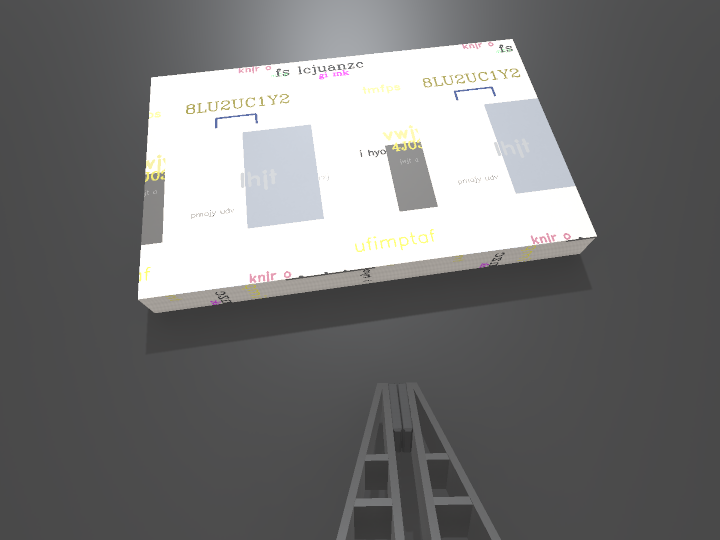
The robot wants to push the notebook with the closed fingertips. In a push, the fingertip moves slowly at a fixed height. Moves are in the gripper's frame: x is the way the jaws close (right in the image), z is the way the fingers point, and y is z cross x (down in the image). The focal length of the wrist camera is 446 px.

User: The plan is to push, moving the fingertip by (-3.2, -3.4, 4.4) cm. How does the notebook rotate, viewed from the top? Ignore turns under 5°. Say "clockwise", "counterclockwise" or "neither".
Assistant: clockwise

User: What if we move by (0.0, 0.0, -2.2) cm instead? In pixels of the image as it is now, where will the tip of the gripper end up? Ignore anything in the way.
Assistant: (405, 466)

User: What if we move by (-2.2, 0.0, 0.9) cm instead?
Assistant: (316, 371)
